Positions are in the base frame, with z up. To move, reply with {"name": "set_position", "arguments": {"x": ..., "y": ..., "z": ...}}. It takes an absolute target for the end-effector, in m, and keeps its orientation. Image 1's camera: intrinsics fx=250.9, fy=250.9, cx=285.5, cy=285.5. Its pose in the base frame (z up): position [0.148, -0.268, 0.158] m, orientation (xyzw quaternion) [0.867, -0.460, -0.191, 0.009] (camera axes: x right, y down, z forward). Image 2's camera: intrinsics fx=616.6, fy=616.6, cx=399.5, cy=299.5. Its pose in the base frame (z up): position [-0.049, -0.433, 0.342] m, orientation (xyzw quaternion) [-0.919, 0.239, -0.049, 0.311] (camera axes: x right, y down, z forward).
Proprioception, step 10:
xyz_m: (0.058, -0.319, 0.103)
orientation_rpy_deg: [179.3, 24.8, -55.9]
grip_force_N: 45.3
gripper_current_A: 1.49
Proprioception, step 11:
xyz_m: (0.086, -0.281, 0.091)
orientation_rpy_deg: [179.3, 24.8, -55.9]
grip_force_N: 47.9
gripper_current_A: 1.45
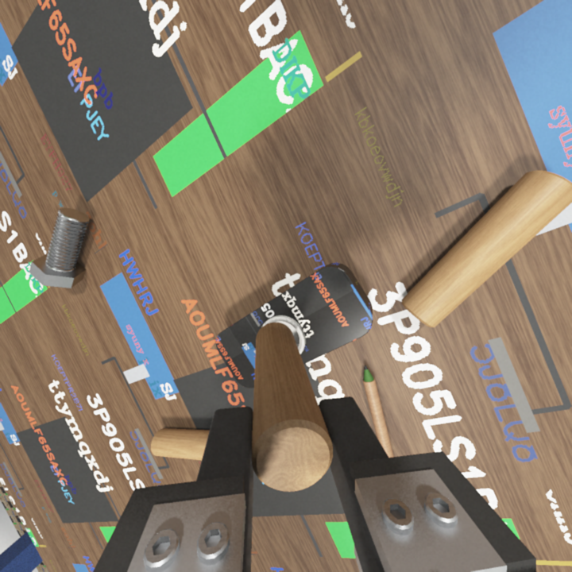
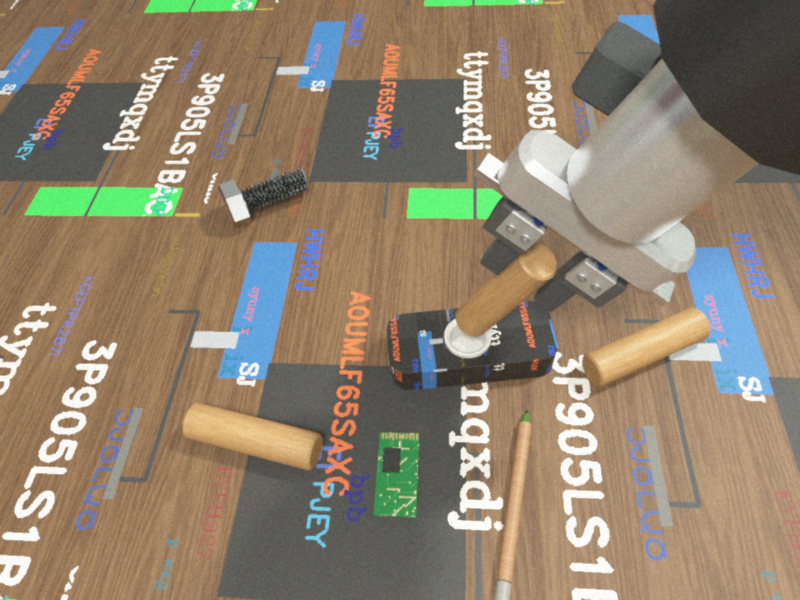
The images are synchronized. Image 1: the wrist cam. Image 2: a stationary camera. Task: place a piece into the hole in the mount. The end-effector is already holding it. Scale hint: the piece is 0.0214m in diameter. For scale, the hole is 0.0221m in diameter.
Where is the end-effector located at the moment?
(0.086, -0.281, 0.091)

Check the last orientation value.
[179.3, 24.8, -55.9]

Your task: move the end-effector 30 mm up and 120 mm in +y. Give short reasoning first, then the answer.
Now at (0.086, -0.281, 0.091)
Move by (0.000, 0.120, 0.030)
x: 0.086 + 0.000 = 0.086
y: -0.281 + 0.120 = -0.161
z: 0.091 + 0.030 = 0.121
Answer: {"name": "set_position", "arguments": {"x": 0.086, "y": -0.161, "z": 0.121}}

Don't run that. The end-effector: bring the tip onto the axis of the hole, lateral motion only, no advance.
{"name": "set_position", "arguments": {"x": 0.083, "y": -0.284, "z": 0.091}}
